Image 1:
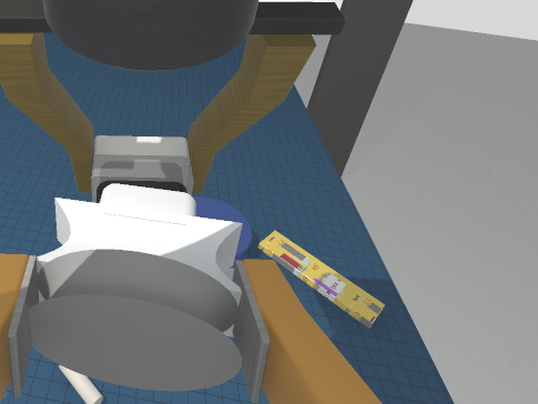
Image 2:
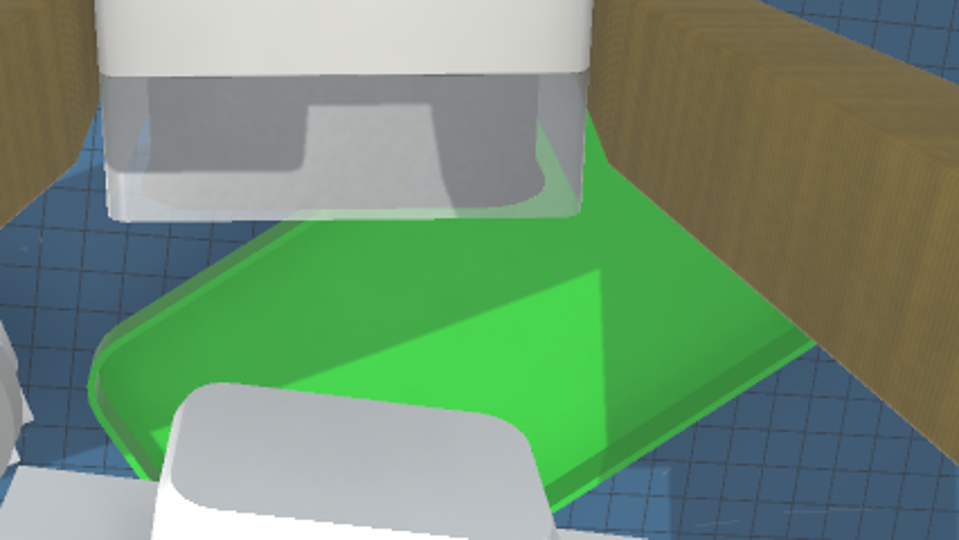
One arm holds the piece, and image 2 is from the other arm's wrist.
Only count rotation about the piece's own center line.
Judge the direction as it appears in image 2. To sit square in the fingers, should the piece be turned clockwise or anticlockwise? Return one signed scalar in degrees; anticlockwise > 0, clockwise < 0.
0
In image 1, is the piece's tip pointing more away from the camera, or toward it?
Away
